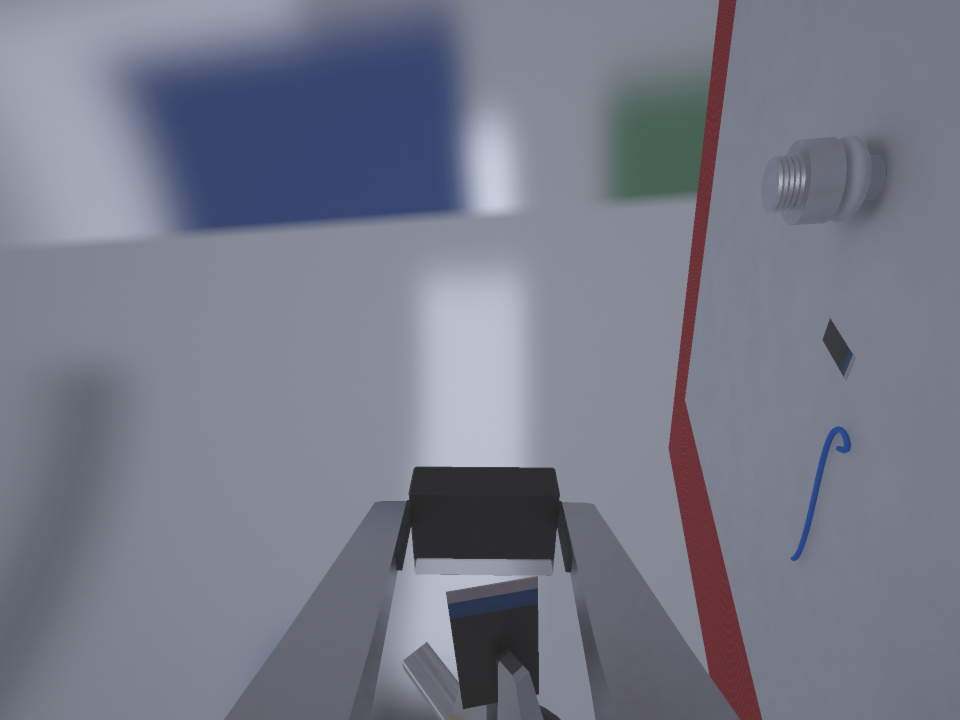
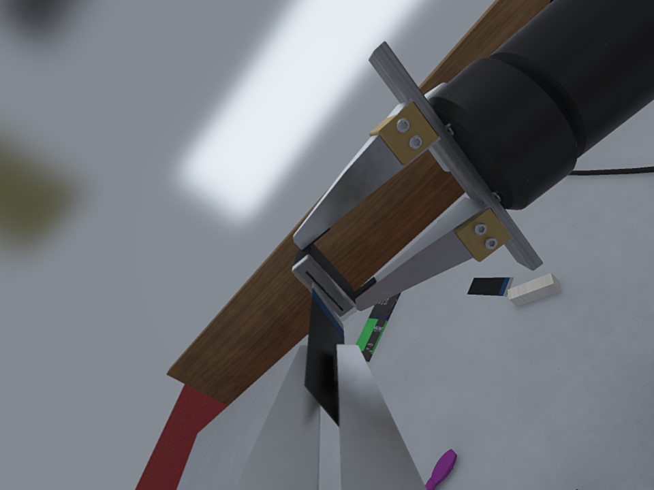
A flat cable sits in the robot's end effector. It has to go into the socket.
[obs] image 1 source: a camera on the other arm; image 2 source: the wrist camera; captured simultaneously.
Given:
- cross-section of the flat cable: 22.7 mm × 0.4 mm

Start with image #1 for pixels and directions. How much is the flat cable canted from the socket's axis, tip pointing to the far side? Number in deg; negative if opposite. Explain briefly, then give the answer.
Tip at (492, 584)
20 mm back along its center line: (496, 634)
If it were straight, that would be at (491, 638)
The difference has a component of 4.0 px to the far side
At about 3.54 px/mm, that's 4.0 / 3.54 = 1.1 mm
Its rear end leans asin(1.1 / 20) = 3° that way, so its tip points to the near side
Final answer: -3
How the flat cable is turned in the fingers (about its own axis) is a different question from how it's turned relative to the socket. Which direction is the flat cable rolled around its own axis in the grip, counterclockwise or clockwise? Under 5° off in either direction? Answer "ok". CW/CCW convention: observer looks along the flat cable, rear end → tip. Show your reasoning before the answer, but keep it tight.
Across its tip, its midline runs from (448, 592) to (535, 577)
Square in the fingers, that would run from (456, 611) to (524, 559)
So it's rolled about 31° counterclockwise
Final answer: counterclockwise
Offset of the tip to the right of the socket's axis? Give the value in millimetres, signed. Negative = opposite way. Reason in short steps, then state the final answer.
Tip at (492, 584), socket at (483, 560)
Gap along the axis ≈ 8.1 mm
Pushed straight in, it lands at (492, 560)
Its miss has a component of 8.8 px right
Scale that way ≈ 4.22 px/mm
Offset = 8.8 / 4.22 = 2.1 mm
Final answer: 2.1
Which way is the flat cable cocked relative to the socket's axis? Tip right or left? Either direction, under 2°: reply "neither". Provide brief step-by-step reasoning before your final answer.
Tip at (492, 584)
20 mm back along its center line: (496, 634)
If it were straight, that would be at (491, 638)
The difference has a component of 4.8 px right
At about 3.82 px/mm, that's 4.8 / 3.82 = 1.3 mm
Its rear end leans asin(1.3 / 20) = 4° that way, so its tip points left
Final answer: left
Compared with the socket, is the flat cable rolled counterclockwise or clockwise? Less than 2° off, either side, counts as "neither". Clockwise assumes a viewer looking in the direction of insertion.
clockwise
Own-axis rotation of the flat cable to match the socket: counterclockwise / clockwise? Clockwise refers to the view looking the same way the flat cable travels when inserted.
counterclockwise
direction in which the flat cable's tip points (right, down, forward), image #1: [-0.06, -0.87, -0.48]
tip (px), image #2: (328, 304)
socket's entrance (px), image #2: (324, 291)
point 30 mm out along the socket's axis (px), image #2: (324, 330)
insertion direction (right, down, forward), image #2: [0.00, -0.30, 0.95]
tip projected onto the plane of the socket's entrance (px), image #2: (328, 295)
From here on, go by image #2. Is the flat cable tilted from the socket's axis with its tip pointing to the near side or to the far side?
near side
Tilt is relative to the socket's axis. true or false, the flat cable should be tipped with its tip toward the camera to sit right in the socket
false
